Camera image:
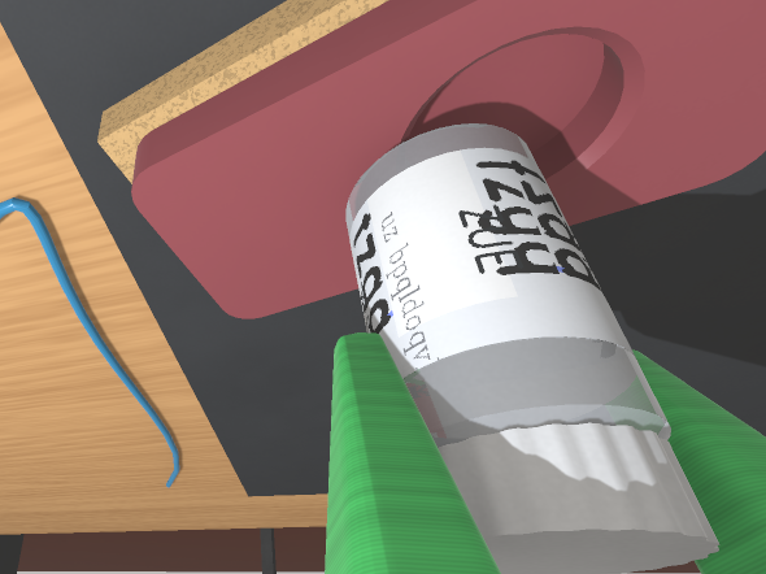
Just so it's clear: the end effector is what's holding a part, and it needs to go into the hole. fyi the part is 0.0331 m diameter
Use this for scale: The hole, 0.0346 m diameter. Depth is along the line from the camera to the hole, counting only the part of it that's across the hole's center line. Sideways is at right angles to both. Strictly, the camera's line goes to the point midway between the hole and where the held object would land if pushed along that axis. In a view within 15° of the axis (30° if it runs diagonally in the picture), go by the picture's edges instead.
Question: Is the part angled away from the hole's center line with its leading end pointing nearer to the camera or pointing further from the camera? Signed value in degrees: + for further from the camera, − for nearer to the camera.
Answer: 0
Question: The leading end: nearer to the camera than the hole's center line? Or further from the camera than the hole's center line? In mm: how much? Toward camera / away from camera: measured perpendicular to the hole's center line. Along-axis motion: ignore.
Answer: Further, 1.7 mm
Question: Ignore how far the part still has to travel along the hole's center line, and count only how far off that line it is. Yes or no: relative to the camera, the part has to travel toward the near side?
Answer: Yes
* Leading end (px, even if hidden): (431, 192)
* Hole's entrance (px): (508, 138)
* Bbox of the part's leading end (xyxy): [355, 127, 516, 243]
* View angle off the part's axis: 46°
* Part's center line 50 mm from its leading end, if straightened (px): (505, 420)
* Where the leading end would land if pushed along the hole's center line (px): (428, 183)
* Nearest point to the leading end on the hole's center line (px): (513, 147)
